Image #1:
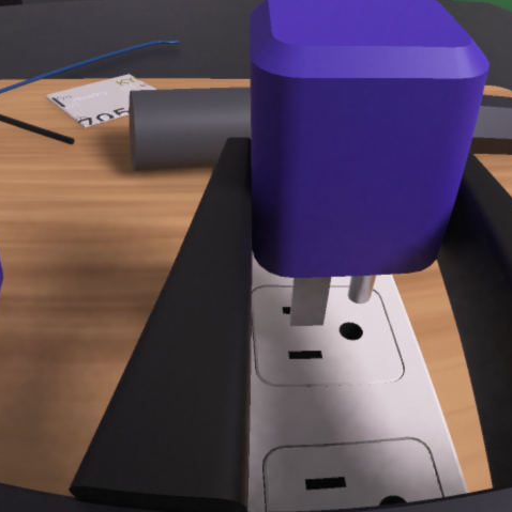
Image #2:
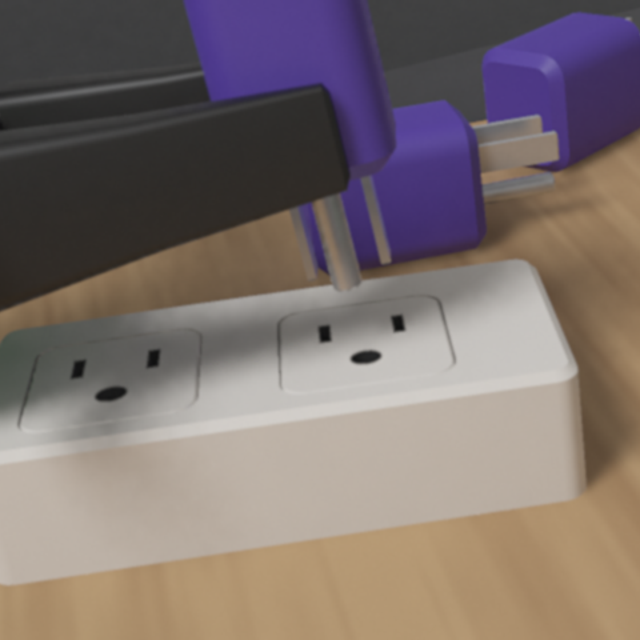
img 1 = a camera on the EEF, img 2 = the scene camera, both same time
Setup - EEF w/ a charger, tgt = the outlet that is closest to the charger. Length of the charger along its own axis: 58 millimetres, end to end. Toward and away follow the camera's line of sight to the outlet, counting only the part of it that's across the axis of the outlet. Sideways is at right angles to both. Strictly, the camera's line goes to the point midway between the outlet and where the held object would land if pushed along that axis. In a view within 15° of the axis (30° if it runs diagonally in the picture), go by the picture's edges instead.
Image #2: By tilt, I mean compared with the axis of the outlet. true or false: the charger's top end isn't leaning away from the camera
false
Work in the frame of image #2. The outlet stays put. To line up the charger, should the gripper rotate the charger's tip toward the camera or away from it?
Rotate the tip 7° away from the camera.
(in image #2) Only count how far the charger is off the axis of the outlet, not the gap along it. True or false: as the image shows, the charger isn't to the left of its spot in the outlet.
False
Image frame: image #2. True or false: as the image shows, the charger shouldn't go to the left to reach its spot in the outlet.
True
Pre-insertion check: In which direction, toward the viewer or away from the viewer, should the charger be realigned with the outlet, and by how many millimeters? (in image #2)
Toward the viewer, 1.5 mm
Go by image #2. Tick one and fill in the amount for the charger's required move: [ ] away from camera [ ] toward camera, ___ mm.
Toward camera, 1.5 mm
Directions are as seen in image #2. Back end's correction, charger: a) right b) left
a
